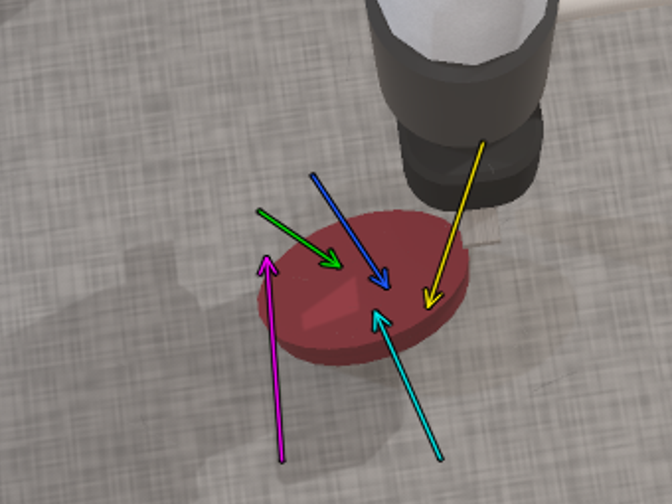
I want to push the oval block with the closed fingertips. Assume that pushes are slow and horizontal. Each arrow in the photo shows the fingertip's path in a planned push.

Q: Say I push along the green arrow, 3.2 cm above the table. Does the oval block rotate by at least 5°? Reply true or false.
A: false
